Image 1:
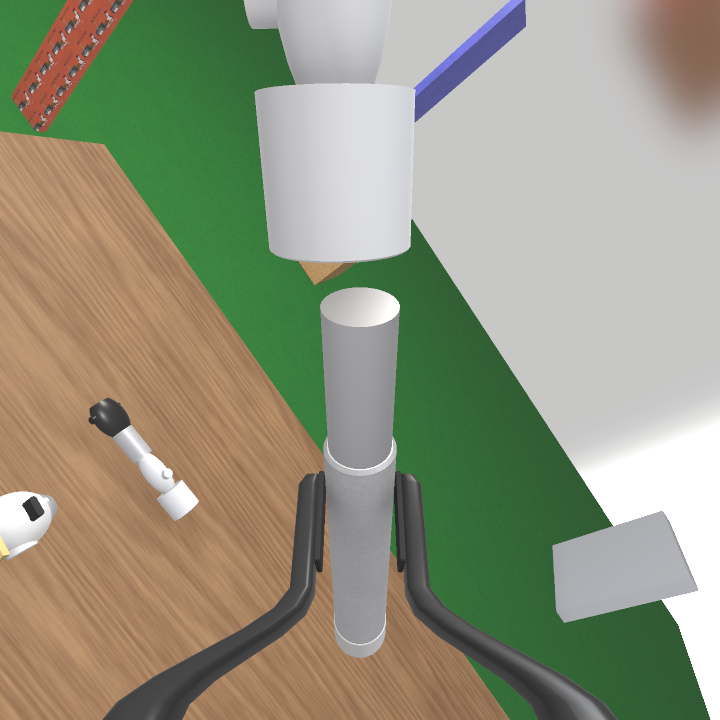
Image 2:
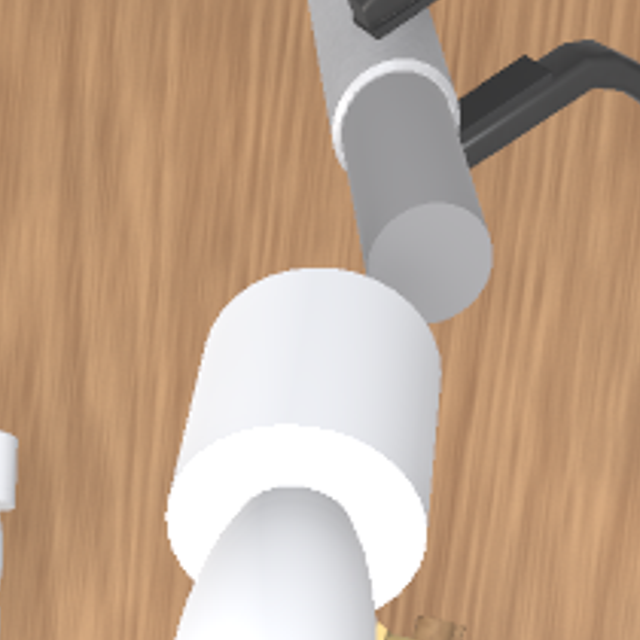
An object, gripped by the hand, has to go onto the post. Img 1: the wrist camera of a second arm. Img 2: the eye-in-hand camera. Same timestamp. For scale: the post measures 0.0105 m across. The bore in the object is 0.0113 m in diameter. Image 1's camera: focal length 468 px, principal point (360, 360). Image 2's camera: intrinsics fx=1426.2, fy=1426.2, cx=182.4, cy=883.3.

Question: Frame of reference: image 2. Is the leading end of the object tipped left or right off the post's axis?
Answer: Right
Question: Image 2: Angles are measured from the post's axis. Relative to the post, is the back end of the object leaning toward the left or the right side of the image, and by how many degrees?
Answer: Toward the left side, 11 degrees
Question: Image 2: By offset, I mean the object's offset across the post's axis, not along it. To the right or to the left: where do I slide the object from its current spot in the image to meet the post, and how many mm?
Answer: To the right, 10.5 mm
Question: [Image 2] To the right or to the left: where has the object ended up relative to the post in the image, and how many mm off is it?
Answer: To the left, 10.5 mm
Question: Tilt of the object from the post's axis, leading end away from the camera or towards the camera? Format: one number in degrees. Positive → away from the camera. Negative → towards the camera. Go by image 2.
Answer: -3
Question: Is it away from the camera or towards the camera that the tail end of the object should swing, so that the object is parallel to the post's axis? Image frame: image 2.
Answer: Towards
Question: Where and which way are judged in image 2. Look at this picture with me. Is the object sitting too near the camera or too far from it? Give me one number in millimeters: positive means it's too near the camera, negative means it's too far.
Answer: -5.3 mm
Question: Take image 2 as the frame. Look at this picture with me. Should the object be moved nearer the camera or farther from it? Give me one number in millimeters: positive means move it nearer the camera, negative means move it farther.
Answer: +5.3 mm
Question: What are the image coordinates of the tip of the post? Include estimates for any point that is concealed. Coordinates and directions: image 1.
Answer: (359, 305)
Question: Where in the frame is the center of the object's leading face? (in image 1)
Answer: (340, 247)
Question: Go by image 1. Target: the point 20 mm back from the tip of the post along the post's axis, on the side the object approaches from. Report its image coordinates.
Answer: (359, 140)
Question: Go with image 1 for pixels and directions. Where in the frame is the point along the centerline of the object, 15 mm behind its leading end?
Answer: (336, 133)
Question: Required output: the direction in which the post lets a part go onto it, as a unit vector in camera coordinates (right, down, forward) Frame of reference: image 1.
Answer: [0.00, 0.81, 0.59]
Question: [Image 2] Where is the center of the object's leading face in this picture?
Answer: (320, 374)
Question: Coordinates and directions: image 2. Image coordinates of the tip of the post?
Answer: (429, 265)
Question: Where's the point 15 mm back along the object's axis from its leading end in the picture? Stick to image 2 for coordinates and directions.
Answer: (301, 491)
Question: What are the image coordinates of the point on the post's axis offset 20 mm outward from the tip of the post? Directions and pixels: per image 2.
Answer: (461, 398)
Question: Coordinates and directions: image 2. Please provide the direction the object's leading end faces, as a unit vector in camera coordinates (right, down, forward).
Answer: [0.16, -0.82, 0.55]
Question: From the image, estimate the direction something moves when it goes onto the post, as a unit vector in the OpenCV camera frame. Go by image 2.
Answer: [-0.01, -0.77, 0.64]
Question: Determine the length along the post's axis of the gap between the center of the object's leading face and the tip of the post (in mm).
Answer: 3.3
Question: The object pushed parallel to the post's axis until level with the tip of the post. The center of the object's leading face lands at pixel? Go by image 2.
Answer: (318, 353)
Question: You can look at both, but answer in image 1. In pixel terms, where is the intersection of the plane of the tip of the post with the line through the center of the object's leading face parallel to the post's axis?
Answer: (340, 268)
